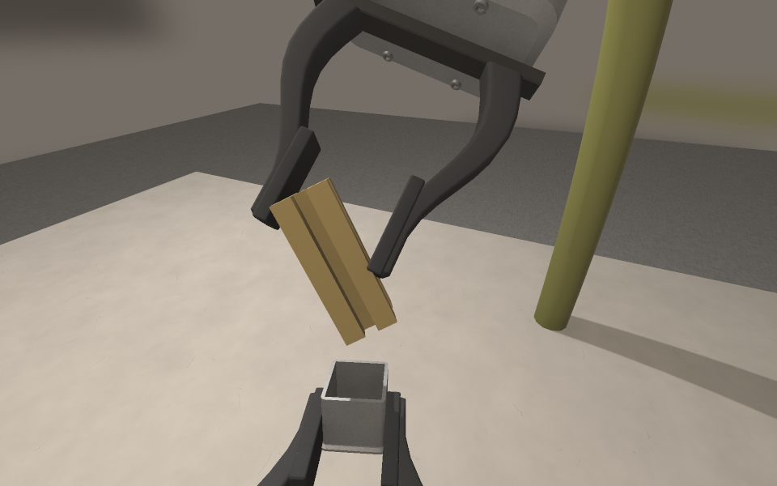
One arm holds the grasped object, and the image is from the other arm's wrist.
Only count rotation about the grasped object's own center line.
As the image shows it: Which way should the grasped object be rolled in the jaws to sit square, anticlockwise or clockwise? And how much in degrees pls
22.0 degrees clockwise
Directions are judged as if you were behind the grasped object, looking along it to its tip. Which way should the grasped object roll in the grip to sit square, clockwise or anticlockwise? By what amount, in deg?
22.0 degrees clockwise
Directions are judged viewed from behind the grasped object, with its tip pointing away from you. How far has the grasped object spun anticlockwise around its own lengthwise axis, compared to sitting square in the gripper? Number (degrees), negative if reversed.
22.0
